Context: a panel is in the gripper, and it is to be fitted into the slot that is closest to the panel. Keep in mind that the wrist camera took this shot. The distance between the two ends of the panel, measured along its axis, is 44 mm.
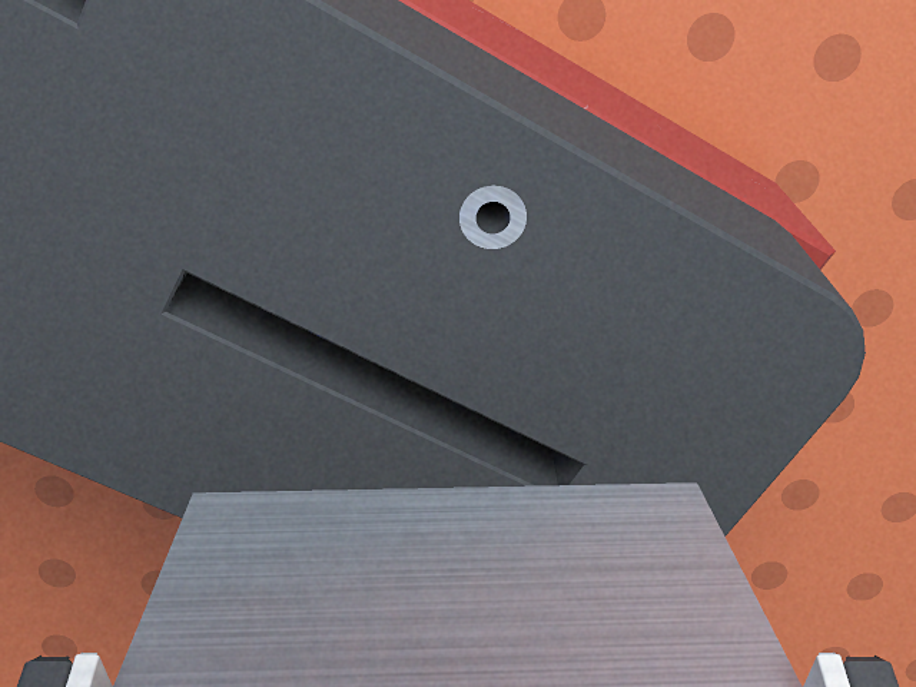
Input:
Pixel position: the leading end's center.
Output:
(447, 503)
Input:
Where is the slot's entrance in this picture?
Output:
(383, 393)
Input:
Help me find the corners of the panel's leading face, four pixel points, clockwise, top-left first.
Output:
(193, 492), (696, 481), (693, 515), (197, 526)
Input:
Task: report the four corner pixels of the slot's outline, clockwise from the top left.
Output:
(184, 273), (584, 466), (560, 498), (165, 313)
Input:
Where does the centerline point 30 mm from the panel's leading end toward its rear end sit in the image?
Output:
(455, 663)
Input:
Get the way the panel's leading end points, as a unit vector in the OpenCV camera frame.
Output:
[-0.04, -0.36, 0.93]
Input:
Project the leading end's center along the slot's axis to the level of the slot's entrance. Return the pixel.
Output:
(446, 406)
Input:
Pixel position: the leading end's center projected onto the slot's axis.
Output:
(374, 489)
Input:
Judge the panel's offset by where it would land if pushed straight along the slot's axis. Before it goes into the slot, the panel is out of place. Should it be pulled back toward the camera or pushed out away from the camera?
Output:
Pulled back
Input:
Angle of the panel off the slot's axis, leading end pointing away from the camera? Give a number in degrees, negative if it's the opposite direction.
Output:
7
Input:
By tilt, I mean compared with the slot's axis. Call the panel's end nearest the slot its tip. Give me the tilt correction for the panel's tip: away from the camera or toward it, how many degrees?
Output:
Toward the camera, 7°
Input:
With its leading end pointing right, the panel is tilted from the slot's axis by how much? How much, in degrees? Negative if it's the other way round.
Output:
-1
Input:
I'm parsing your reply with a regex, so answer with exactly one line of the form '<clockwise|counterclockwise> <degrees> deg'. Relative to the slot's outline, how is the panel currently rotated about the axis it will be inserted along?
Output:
counterclockwise 30 deg
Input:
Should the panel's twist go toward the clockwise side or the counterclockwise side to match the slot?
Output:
clockwise
